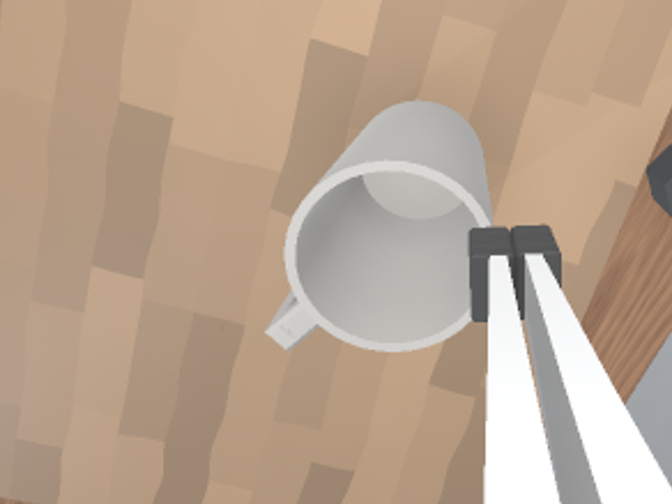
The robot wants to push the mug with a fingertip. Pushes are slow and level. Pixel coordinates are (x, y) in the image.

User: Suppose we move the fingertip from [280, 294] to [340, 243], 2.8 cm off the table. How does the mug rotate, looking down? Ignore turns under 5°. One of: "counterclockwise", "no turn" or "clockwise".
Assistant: no turn
